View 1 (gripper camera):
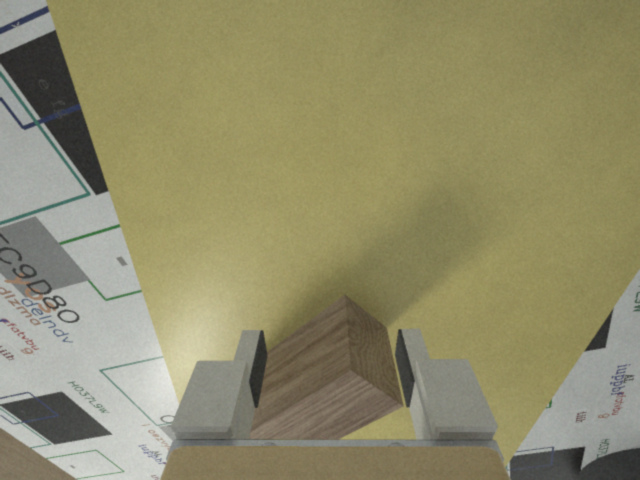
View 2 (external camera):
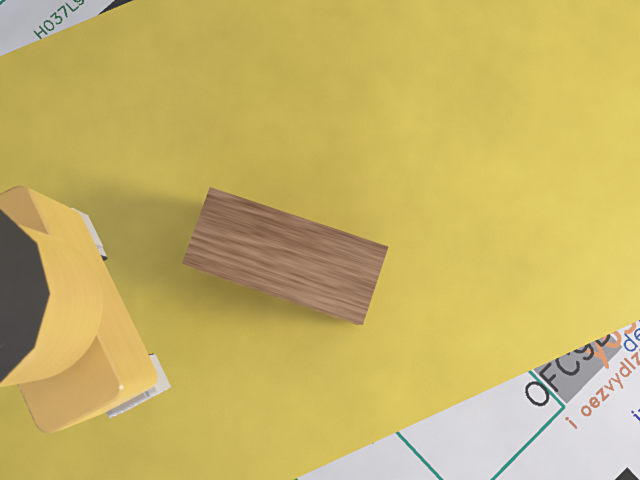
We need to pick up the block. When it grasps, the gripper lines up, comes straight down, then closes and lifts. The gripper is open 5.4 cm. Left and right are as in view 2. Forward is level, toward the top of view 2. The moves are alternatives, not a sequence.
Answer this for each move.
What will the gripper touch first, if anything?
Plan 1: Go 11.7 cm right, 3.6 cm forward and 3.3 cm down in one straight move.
The block
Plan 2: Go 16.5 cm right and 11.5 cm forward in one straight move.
Nothing
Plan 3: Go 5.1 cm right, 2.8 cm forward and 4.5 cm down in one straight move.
The block
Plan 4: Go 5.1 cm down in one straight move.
Nothing
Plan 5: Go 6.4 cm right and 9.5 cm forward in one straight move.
Nothing
